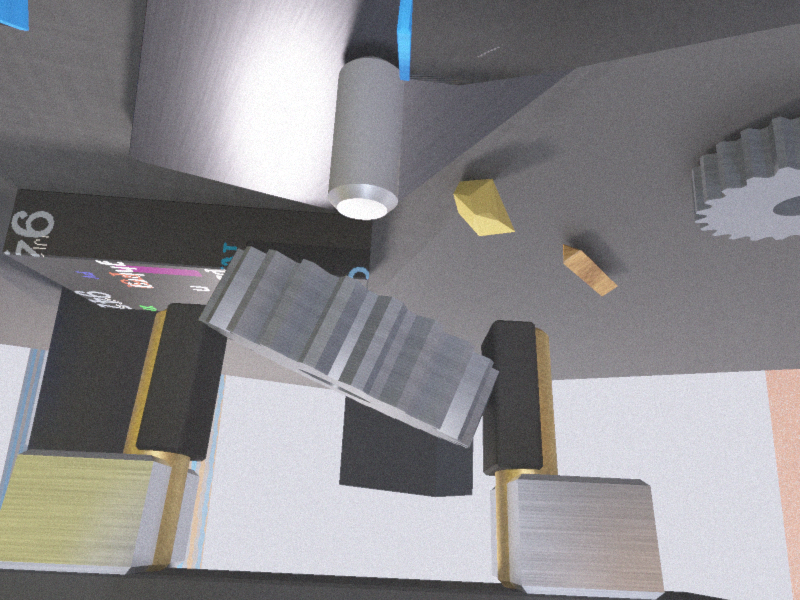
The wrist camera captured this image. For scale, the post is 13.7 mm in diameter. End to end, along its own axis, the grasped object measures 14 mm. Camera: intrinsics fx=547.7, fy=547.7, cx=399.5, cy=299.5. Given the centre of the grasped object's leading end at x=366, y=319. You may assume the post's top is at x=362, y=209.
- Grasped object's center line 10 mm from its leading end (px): x=343, y=367
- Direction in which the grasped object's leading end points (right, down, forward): [0.41, -0.88, 0.23]
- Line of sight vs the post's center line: 66°
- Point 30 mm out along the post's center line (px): x=351, y=362
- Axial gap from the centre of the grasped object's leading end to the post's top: 0.021 m
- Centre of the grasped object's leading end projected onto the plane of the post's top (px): x=373, y=215
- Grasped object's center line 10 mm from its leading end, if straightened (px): x=363, y=372
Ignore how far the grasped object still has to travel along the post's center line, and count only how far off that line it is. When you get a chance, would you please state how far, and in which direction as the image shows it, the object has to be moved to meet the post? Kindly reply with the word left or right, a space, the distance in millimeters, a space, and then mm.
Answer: left 2 mm
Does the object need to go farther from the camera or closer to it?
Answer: Closer to the camera, by 2 mm.
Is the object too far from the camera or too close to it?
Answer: Too far from the camera, by 2 mm.
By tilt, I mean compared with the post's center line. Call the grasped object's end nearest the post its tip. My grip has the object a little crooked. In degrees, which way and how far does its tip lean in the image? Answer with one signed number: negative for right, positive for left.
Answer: -22°
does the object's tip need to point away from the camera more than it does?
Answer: yes
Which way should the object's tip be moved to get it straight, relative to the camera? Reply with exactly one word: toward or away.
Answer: away
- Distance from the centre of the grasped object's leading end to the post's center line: 0.003 m
